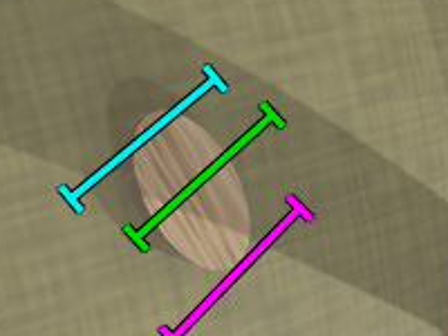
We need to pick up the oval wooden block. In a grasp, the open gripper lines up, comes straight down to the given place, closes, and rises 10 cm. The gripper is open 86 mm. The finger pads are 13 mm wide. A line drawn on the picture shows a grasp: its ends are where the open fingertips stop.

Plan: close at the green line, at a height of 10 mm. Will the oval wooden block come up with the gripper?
Yes
